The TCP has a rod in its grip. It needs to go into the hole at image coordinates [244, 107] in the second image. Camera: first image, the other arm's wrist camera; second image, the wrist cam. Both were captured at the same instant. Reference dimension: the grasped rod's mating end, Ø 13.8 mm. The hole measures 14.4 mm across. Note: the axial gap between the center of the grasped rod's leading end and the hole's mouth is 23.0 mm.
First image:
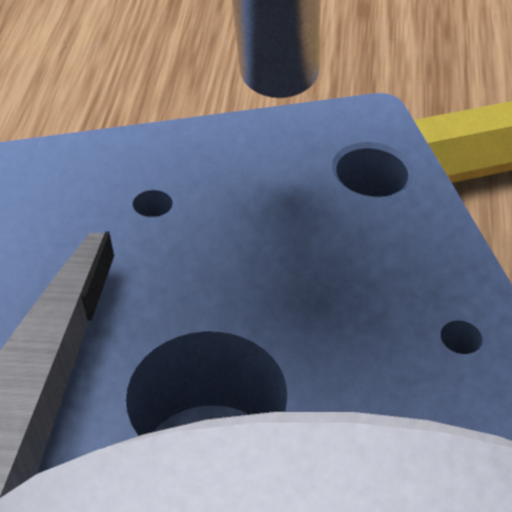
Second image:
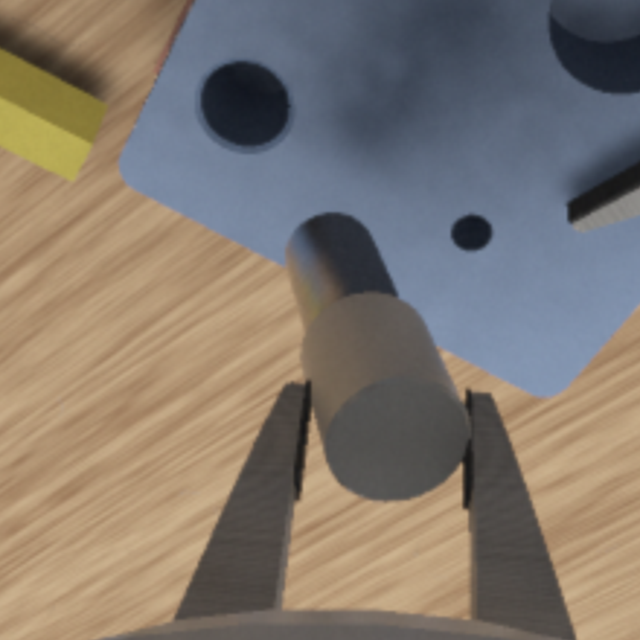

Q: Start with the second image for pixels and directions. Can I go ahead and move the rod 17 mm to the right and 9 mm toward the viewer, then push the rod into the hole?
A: No. That move goes the wrong way. Swing the rod's tail end 11.0 deg to the left and 9.1 deg away from the viewer, pivoting on its tip. Move the rod 17 mm to the left and 9 mm toward the viewer. Then push it straight in.
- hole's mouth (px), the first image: (372, 168)
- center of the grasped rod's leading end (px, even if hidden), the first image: (280, 72)
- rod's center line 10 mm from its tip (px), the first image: (277, 31)
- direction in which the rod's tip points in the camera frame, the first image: [-0.04, 0.46, 0.89]
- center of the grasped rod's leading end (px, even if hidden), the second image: (328, 251)
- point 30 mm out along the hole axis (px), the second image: (217, 197)
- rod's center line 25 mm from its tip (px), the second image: (357, 328)
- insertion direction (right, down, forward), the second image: [0.04, -0.63, 0.77]
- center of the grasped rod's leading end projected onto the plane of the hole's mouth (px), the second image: (338, 180)
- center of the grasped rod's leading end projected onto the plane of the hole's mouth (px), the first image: (274, 172)
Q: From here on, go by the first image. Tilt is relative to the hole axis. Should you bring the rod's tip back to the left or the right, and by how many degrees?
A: The left, 2.9°
